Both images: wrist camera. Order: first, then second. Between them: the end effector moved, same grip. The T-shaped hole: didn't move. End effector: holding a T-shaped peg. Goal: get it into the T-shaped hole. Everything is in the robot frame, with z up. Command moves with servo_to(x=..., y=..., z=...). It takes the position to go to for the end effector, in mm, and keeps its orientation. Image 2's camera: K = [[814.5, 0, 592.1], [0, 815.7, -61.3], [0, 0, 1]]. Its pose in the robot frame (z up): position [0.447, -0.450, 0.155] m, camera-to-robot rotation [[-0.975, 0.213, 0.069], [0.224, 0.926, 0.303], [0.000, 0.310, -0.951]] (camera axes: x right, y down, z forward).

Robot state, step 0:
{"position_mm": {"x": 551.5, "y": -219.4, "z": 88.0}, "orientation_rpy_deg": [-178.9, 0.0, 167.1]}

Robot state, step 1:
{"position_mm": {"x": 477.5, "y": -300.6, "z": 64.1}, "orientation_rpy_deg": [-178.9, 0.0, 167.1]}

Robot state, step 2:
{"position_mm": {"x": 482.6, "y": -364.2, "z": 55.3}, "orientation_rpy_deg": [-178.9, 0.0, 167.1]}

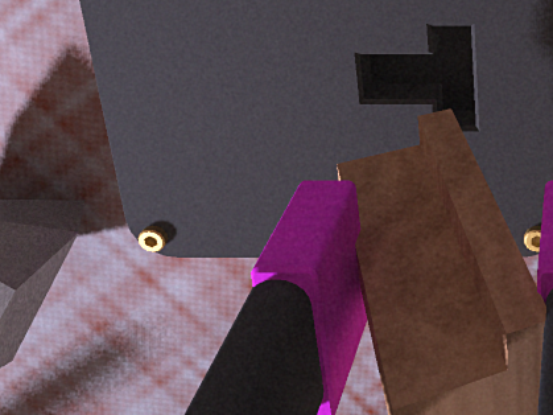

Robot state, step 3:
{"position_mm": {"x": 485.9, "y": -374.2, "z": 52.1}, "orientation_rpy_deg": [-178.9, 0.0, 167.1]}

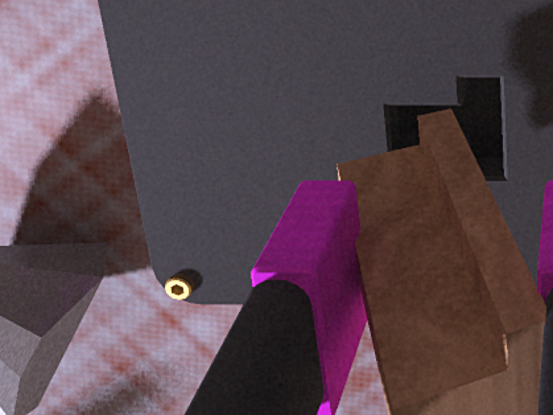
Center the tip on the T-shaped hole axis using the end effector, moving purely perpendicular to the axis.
servo_to(x=480.3, y=-372.5, z=52.1)
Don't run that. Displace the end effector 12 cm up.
servo_to(x=485.9, y=-374.2, z=172.1)
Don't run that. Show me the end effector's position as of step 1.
{"x": 477.5, "y": -300.6, "z": 64.1}
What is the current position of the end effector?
{"x": 485.9, "y": -374.2, "z": 52.1}
